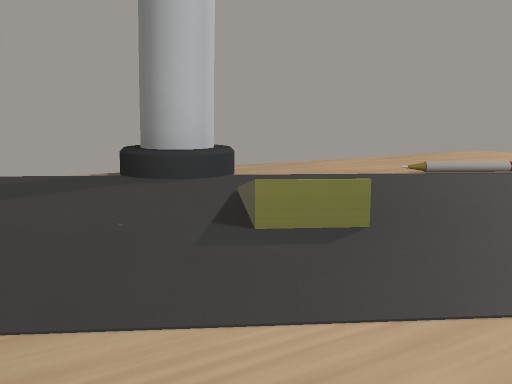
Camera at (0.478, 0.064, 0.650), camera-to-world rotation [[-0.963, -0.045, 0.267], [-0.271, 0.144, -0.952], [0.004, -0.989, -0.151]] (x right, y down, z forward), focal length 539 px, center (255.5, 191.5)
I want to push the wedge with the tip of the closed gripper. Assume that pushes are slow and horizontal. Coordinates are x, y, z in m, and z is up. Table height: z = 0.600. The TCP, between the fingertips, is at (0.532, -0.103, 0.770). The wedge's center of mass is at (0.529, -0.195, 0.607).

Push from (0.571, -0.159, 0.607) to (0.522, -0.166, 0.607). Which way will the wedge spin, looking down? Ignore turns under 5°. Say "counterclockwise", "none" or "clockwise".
counterclockwise
